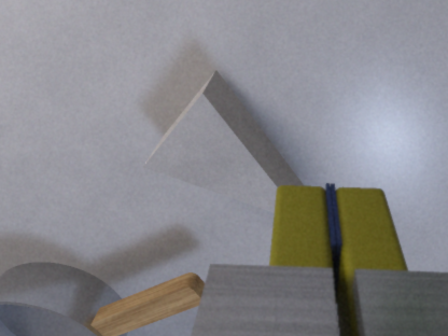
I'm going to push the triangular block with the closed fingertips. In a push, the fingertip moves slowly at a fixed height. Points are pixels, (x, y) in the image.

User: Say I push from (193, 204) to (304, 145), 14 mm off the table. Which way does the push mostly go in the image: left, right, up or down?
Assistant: right

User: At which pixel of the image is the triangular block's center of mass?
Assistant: (225, 148)

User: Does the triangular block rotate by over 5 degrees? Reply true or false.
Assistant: true
